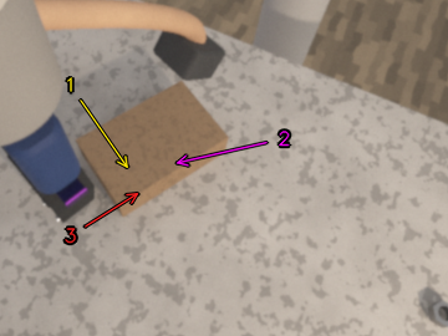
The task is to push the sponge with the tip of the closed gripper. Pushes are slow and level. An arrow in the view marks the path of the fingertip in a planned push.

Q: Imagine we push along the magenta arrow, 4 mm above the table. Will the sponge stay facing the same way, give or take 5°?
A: No
